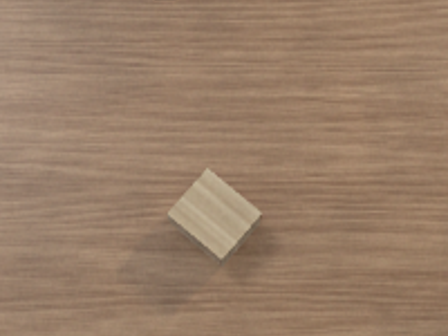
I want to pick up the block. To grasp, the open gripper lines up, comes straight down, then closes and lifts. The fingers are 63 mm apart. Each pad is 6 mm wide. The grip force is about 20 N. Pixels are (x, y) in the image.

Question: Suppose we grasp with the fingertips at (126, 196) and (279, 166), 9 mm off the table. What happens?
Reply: It slips out as the fingers close.
